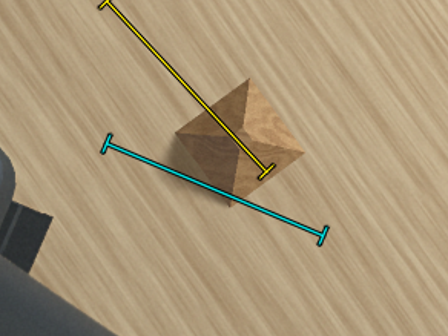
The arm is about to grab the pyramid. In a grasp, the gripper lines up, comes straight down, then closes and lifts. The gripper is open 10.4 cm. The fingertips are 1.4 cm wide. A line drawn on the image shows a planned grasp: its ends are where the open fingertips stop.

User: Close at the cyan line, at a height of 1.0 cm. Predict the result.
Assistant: The fingers miss it, and close on air.
